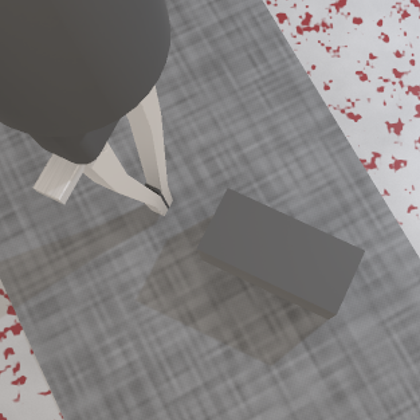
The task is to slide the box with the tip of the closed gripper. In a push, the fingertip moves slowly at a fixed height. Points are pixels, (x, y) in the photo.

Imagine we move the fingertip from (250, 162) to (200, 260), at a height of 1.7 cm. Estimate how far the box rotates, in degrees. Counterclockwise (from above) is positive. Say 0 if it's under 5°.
44

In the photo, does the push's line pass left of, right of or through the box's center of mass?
Left of it

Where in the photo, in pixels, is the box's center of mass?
(279, 255)

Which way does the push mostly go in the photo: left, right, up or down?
down
